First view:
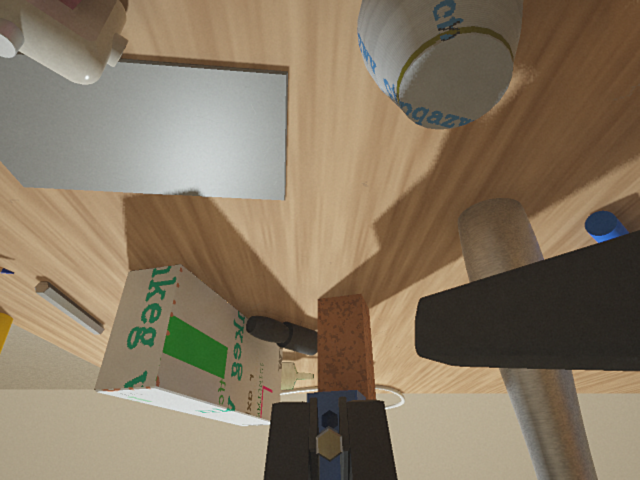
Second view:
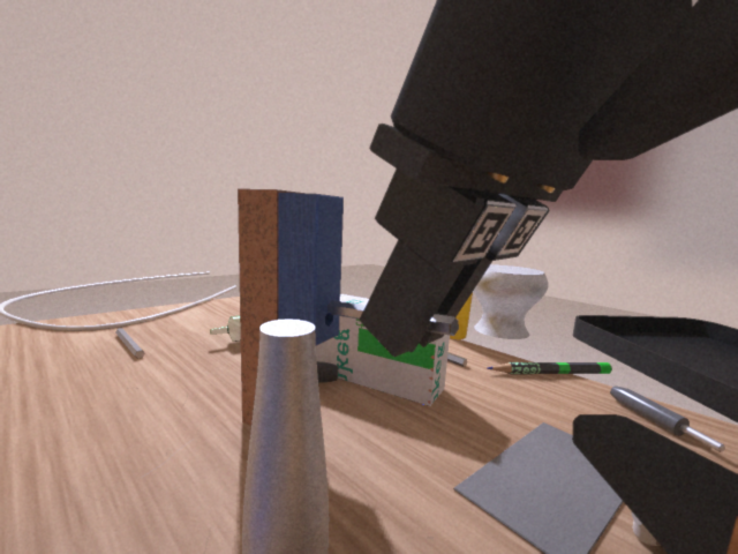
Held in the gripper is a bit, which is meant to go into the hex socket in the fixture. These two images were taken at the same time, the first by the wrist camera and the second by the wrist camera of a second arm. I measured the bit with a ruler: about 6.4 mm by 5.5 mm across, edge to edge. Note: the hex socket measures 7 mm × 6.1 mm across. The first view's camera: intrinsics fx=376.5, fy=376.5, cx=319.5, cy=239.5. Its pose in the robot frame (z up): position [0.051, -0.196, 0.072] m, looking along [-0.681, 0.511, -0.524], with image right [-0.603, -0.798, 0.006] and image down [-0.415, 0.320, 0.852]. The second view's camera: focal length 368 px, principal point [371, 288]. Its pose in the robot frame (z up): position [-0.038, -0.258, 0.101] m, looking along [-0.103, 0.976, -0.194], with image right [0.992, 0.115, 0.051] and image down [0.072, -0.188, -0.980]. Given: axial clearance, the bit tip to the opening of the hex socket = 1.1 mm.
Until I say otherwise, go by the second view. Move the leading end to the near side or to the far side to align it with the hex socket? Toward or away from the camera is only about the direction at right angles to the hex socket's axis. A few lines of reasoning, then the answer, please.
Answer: The second view: leading end at [331, 307], hex socket at [329, 318]
The first view: leading end at [329, 435], hex socket at [329, 420]
Let g be the gap along the axis, d the offset away from the second view's camera, and s the offset downward in the second view
s ≈ -4.9 mm
In the second view it looks 0.1 mm out along the axis: 0.85 g + 0.53 d + 0.01 s = 0.1
In the first view it looks -1.5 mm out along the axis: 0.28 g + 0.96 d + 0.07 s = -1.5
Solving: g = 1.1 mm, d = -1.5 mm
Answer: far side
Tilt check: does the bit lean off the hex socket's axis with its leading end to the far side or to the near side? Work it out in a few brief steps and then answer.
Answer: If it were straight, the bit would be seen about 58° from end-on
It's seen about 42° from end-on
Its tail end leans 58 - 42 = 16° to the near side, so its leading end points to the far side
Answer: far side
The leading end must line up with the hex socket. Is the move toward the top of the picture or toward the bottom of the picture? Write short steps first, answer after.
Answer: Leading end at [331, 307], hex socket at [329, 318]
Gap along the axis ≈ 1.1 mm
Pushed straight in, it lands at [329, 307]
Its miss has a component of 11.4 px toward the top of the picture
Scale that way ≈ 2.34 px/mm
Offset = 11.4 / 2.34 = 4.9 mm
Answer: down
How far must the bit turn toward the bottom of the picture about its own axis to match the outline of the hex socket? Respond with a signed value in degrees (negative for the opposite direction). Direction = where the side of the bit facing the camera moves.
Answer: -1
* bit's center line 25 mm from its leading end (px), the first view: [329, 438]
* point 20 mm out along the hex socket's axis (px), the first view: [313, 413]
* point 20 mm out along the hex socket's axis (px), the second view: [370, 326]
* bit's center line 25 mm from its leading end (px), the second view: [375, 314]
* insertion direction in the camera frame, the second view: [-0.89, -0.13, 0.44]
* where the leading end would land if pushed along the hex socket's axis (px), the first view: [329, 436]
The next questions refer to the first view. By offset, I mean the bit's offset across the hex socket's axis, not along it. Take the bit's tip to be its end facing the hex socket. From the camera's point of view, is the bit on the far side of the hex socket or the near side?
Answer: The near side
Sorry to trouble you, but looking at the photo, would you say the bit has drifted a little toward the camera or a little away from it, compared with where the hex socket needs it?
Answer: toward
